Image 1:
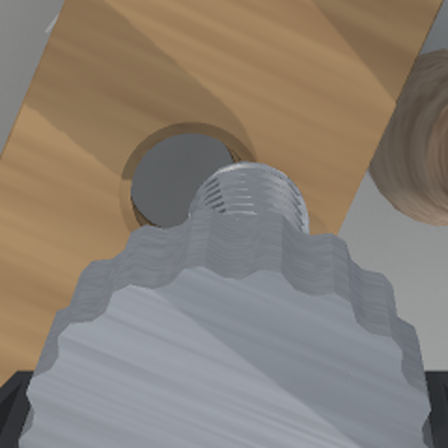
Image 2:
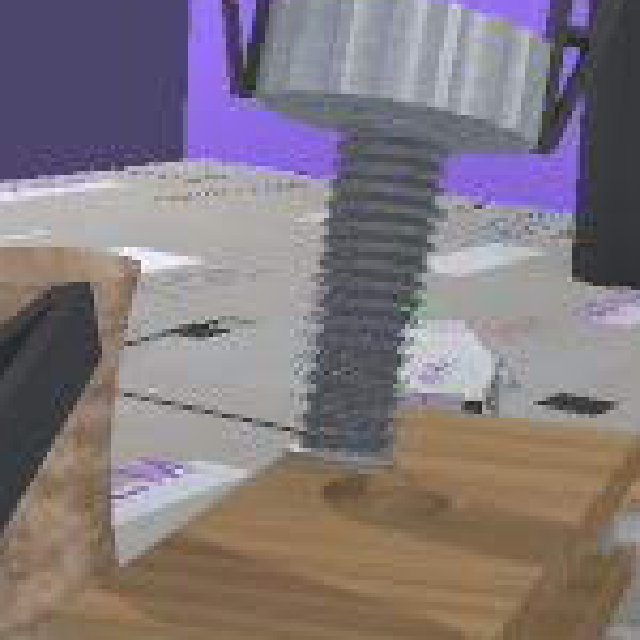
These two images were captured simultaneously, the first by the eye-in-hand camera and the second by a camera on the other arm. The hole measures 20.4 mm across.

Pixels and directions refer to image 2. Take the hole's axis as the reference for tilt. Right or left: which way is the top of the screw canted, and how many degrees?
Right, 6 degrees

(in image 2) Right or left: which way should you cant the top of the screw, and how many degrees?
Left, 6 degrees

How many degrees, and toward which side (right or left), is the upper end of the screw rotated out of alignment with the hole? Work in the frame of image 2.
6° to the right

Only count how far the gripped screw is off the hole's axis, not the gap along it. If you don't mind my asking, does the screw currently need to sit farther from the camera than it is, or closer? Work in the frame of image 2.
closer

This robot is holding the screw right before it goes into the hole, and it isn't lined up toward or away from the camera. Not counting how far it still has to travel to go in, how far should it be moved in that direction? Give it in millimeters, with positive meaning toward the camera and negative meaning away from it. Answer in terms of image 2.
+2.1 mm

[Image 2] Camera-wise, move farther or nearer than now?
Nearer

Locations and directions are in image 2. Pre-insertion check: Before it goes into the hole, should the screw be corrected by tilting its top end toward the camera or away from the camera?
Its top end should be tilted 15° toward the camera.

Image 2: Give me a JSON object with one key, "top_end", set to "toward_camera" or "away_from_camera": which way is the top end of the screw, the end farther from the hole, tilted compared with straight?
{"top_end": "away_from_camera"}

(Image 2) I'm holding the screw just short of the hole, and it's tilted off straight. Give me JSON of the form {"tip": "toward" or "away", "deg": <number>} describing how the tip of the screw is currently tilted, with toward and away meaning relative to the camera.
{"tip": "toward", "deg": 15}

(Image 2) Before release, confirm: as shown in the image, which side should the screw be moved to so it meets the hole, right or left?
Right

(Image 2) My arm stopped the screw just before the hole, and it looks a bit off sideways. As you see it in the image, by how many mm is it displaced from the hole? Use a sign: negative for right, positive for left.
+9.3 mm

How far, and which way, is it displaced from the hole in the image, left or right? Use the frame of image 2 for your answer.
9.3 mm left
